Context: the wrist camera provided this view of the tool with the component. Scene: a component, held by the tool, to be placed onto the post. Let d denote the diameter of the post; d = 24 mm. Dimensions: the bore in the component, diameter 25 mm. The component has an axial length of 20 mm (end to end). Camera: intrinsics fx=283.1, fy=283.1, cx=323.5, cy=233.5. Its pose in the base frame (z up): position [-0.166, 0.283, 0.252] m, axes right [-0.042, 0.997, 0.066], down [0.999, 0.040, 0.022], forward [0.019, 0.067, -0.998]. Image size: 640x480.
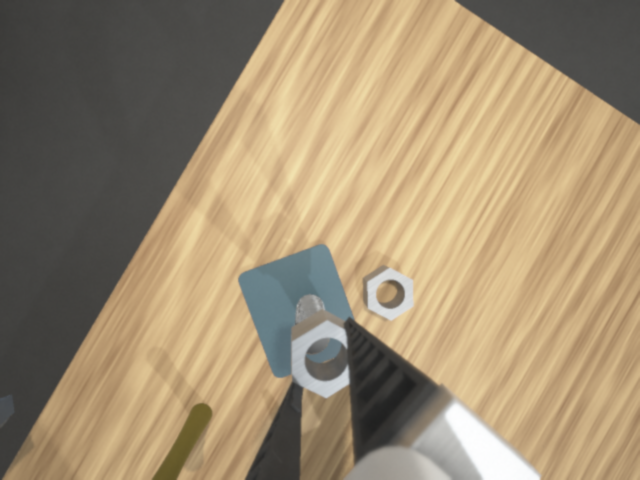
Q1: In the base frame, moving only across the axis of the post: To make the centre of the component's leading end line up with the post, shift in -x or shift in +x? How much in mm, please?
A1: -x, 3 mm
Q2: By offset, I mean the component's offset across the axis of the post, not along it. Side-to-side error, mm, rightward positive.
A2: 6 mm
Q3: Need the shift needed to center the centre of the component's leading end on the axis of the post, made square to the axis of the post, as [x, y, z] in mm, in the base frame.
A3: [-2.9, -6.3, 0.0]
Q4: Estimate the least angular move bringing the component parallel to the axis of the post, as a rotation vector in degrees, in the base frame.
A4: [4, -2, 0]
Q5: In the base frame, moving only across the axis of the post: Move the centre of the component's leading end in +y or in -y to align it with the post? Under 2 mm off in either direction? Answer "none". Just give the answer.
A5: -y
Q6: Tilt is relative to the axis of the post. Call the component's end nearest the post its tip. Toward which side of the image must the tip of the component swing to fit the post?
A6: Right
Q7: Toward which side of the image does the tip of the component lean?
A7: Left
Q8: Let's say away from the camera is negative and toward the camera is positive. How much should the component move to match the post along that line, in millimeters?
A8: +4 mm
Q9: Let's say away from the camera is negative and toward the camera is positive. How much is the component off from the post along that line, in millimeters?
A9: -4 mm
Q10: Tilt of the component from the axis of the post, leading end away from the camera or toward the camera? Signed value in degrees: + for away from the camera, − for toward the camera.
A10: -2
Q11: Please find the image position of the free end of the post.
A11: (312, 336)
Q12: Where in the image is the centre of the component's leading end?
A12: (322, 343)
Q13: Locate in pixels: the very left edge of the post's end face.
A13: (294, 339)
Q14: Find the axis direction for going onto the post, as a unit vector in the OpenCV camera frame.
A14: [-0.07, -0.02, 1.00]
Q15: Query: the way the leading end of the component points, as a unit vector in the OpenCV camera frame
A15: [-0.14, -0.05, 0.99]
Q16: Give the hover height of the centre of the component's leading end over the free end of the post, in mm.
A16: 3 mm
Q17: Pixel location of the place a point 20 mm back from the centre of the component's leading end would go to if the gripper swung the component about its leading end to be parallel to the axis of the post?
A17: (324, 358)
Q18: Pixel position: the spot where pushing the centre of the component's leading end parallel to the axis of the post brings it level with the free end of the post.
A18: (321, 341)
